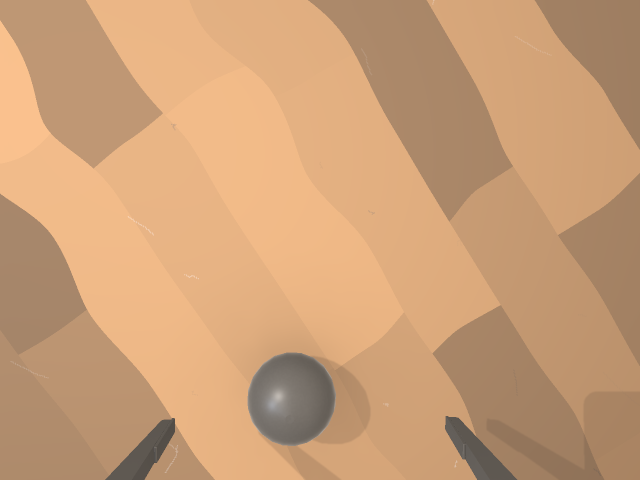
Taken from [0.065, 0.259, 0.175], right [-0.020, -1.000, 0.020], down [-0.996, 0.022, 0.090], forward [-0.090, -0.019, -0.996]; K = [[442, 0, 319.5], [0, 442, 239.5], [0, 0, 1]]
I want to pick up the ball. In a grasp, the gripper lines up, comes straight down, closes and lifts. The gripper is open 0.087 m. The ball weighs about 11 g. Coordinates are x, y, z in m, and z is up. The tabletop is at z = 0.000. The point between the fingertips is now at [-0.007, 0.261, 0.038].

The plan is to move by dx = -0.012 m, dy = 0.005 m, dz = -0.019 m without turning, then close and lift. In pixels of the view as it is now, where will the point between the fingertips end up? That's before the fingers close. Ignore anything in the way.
[296, 430]

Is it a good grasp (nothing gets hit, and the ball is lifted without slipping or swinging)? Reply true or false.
false
